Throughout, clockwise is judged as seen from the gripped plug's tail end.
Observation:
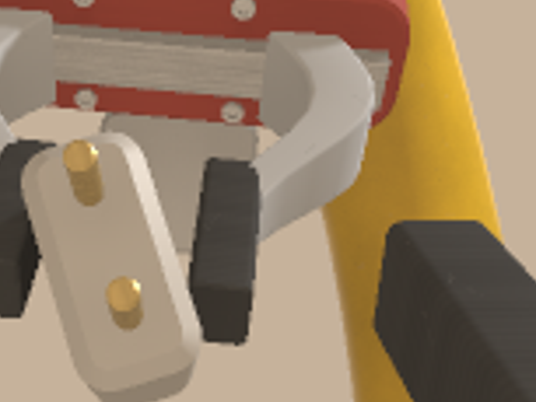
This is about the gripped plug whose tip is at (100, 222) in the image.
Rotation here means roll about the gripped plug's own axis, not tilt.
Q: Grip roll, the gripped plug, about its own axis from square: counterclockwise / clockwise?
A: Clockwise
